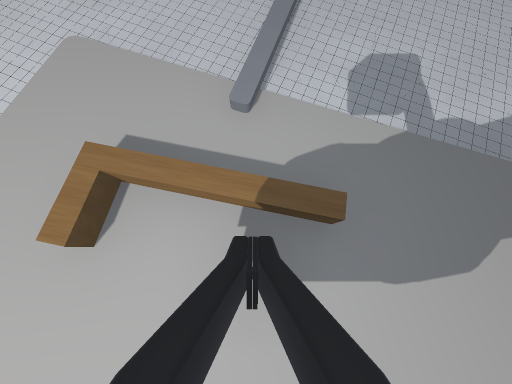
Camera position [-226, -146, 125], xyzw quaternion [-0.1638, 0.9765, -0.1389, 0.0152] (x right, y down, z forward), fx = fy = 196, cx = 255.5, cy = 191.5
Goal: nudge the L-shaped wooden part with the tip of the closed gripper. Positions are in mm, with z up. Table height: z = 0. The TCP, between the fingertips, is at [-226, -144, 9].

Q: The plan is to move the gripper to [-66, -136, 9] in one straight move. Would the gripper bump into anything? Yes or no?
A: Yes
